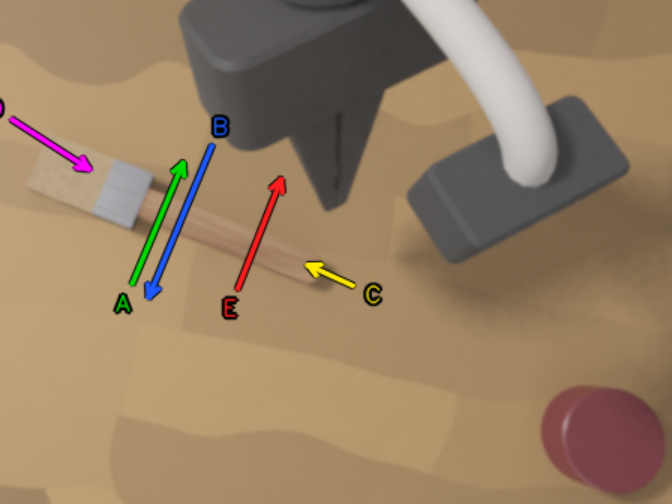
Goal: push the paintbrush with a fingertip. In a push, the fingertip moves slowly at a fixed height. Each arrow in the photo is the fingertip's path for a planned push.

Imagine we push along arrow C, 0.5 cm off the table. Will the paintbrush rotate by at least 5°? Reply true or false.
false
